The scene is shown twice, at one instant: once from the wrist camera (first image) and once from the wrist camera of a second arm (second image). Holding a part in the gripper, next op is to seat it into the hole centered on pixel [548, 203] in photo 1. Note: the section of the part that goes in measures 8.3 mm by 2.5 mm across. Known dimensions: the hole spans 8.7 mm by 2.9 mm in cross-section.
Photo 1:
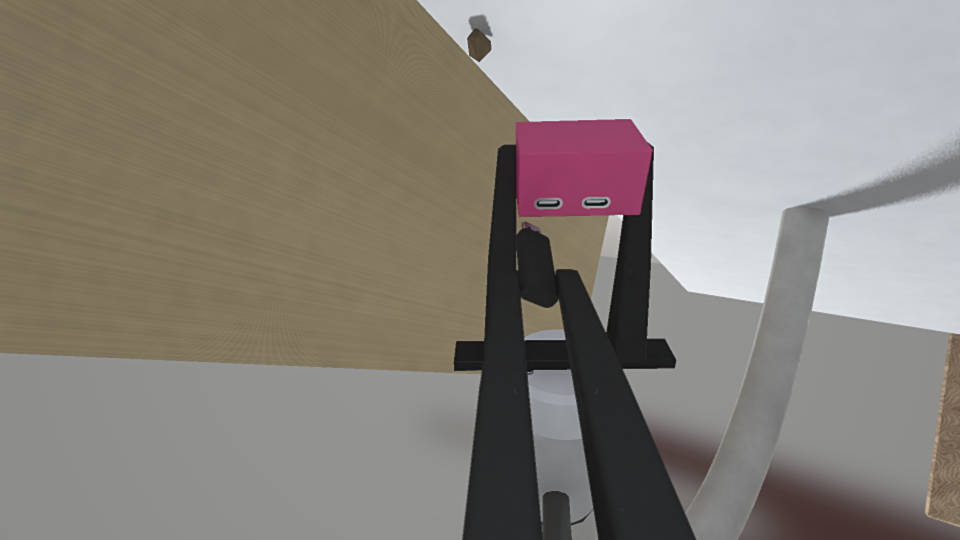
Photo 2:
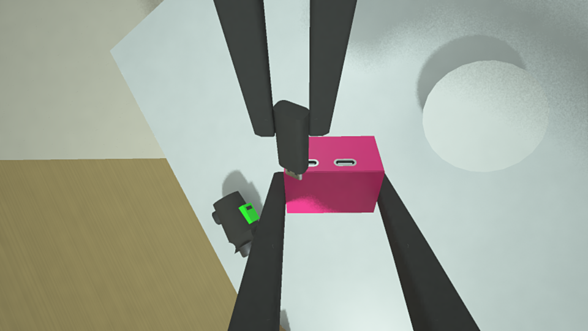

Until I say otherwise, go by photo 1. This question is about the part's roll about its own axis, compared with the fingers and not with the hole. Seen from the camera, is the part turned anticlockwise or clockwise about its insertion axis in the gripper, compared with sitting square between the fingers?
Clockwise
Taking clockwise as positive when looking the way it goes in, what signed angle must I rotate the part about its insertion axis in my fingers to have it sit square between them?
-31°
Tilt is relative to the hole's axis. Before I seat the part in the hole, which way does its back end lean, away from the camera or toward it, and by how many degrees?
Away from the camera, by 6 degrees.
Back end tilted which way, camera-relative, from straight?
Away from the camera.
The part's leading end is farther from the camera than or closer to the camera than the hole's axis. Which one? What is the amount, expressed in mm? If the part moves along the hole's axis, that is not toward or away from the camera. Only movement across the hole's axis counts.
7.8 mm farther
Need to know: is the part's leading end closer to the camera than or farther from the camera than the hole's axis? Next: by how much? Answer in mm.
7.8 mm farther
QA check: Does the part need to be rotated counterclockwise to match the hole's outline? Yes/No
Yes
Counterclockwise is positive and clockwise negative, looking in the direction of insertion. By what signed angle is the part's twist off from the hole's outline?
-31°
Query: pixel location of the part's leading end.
(531, 226)
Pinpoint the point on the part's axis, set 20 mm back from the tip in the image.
(535, 261)
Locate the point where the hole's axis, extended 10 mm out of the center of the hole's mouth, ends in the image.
(551, 217)
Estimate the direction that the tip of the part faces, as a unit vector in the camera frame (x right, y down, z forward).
[0.01, -0.68, 0.74]
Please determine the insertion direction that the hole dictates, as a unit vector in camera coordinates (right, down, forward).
[0.01, -0.60, 0.80]
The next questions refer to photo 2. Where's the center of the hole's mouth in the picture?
(307, 162)
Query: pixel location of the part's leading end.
(294, 175)
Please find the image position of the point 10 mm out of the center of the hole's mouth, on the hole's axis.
(307, 146)
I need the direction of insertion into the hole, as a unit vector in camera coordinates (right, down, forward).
[0.03, 0.71, 0.70]
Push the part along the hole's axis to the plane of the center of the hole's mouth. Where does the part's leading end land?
(294, 177)
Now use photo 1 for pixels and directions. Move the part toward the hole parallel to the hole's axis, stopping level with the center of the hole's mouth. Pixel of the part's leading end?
(531, 224)
